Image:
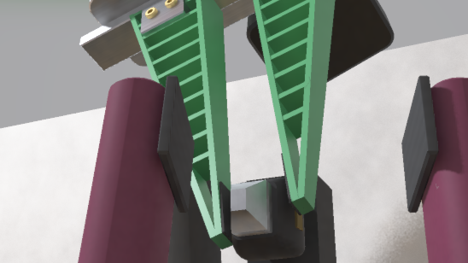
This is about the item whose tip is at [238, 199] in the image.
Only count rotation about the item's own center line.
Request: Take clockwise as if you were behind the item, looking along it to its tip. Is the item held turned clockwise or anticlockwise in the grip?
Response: Anticlockwise
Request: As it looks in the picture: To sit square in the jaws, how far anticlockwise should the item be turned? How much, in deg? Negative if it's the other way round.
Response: +16
